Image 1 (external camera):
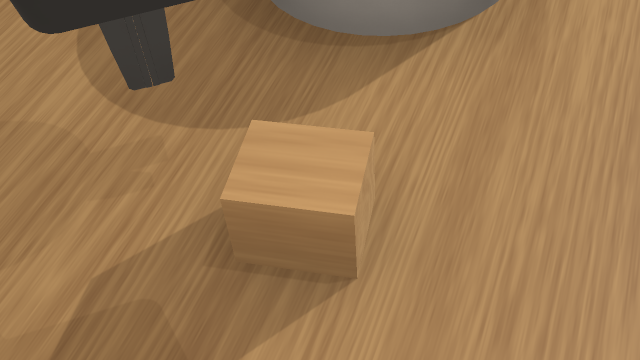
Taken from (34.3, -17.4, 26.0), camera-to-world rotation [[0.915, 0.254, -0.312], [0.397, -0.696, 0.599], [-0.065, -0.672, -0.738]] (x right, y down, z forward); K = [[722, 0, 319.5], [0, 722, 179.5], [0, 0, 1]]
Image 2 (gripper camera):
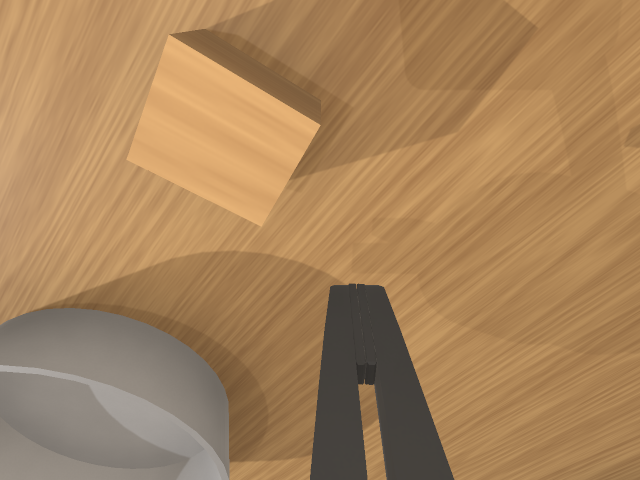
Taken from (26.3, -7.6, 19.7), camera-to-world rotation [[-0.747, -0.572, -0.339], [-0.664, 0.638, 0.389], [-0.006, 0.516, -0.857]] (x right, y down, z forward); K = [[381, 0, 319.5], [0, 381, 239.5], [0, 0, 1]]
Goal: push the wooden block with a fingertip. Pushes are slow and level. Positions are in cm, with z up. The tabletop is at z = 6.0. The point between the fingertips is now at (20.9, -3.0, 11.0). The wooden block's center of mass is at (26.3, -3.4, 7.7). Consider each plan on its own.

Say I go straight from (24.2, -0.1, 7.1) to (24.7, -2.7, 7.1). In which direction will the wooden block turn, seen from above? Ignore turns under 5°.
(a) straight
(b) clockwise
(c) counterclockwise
c

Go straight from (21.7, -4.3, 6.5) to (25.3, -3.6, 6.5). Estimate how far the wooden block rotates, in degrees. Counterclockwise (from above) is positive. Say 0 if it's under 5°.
0

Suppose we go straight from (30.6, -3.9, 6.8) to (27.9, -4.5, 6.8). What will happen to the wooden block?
It slides, and turns clockwise by about 20° (seen from above).

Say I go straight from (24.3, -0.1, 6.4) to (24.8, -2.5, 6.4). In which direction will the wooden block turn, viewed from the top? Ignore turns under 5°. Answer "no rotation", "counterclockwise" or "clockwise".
counterclockwise

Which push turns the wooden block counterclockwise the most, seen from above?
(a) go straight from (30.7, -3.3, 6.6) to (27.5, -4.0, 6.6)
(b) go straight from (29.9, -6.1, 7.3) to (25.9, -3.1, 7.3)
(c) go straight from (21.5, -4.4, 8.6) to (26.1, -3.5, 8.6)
(b)

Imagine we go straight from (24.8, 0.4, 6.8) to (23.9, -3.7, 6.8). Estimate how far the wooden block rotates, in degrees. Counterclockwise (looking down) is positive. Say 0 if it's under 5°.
38
